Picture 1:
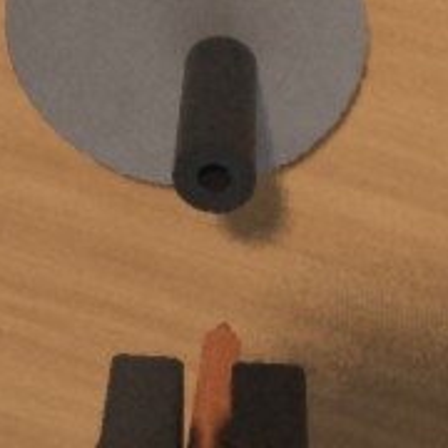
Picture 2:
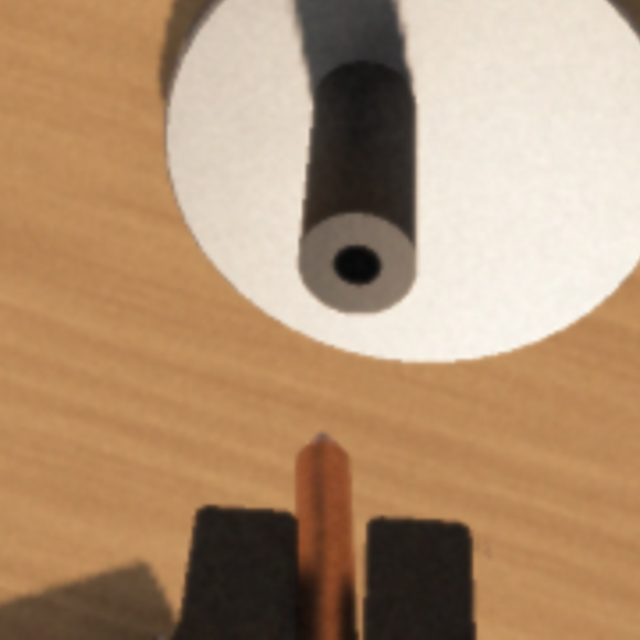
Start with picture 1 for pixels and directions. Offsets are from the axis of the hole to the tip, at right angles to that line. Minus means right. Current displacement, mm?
-2.6 mm
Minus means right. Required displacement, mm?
2.6 mm
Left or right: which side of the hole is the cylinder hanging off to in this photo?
right
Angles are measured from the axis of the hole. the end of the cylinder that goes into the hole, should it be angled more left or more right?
left
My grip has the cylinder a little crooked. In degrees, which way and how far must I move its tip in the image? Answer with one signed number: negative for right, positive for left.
4°
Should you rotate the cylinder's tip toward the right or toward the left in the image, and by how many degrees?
Toward the left, 4°
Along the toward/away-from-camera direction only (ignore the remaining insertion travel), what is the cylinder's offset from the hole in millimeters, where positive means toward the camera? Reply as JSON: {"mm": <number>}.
{"mm": -2.1}
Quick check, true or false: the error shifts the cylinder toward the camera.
False
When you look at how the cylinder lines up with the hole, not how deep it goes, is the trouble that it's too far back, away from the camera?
Yes
